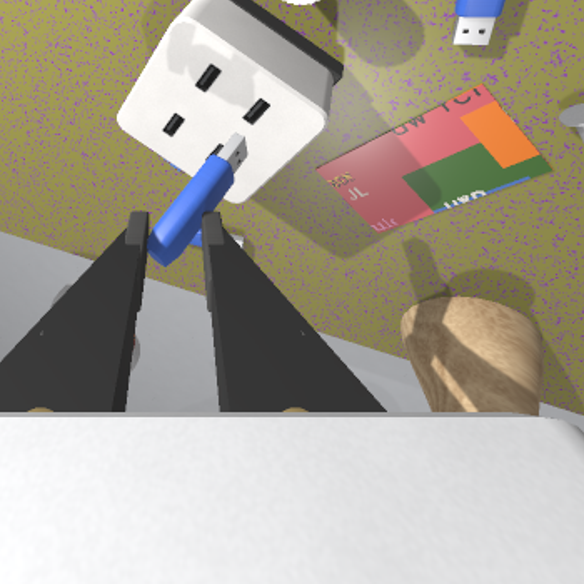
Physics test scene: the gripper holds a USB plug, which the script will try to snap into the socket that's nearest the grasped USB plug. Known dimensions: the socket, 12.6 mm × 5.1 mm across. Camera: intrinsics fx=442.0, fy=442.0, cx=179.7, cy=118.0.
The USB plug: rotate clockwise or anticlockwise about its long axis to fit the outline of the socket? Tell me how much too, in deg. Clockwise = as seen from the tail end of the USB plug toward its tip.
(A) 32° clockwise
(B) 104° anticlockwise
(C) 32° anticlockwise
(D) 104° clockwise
A
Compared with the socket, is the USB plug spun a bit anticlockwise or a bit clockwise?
anticlockwise
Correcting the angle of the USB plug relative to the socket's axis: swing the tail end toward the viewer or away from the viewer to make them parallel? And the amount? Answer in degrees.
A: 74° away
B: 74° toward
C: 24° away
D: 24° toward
D
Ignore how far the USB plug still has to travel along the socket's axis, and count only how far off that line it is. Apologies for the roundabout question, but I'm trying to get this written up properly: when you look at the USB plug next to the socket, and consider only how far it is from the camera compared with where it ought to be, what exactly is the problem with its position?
It's too far from the camera
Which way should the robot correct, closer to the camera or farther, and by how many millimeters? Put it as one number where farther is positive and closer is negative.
-3.4 mm
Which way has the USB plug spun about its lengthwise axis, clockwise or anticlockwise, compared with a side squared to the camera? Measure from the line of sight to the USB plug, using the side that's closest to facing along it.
anticlockwise
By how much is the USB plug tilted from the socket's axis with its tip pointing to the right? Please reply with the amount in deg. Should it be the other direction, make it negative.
15
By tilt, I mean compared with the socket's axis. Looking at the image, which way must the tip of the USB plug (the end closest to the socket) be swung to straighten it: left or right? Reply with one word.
left
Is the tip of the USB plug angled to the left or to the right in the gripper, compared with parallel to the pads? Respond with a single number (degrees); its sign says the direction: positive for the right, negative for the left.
37
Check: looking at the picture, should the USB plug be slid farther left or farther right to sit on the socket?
Farther right
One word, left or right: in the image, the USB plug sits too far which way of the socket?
left
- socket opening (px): [256, 111]
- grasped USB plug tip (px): [241, 143]
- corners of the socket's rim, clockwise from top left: [260, 97], [271, 105], [252, 125], [242, 118]
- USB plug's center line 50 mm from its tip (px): [157, 254]
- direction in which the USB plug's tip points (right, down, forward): [0.60, -0.69, 0.40]
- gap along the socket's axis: 0.0177 m
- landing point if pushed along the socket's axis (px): [251, 117]
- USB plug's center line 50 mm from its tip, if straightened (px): [202, 248]
